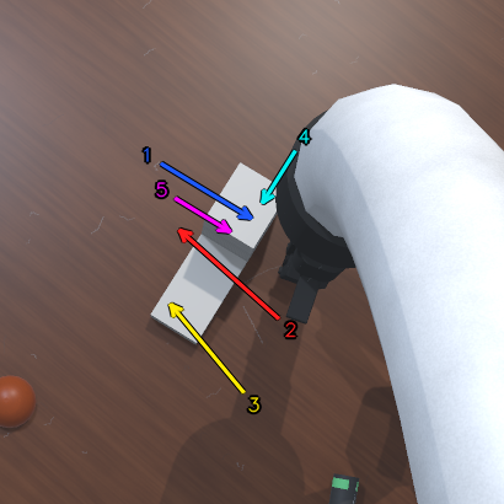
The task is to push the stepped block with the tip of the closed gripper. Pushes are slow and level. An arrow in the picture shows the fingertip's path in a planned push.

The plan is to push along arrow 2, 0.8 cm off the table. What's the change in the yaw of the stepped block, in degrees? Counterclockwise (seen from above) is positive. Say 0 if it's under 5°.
-52
